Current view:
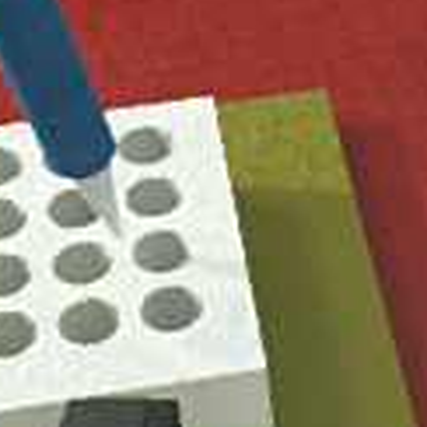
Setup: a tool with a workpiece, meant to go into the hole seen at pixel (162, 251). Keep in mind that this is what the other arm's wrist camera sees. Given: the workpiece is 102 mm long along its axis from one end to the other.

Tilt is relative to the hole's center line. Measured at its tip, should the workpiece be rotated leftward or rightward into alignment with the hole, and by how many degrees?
Leftward, 8°
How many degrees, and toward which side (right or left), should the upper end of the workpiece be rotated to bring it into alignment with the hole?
8° to the right
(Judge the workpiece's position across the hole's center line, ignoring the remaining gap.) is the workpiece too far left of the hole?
yes
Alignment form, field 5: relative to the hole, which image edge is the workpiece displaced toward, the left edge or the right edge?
Left edge
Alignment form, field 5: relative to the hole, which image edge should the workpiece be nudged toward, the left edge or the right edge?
Right edge
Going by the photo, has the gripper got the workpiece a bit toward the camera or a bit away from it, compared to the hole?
A bit away from the camera, 2 mm.
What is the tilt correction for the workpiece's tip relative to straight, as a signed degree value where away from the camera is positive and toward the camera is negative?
-7°
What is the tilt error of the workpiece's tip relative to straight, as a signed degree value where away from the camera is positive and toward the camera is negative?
+7°
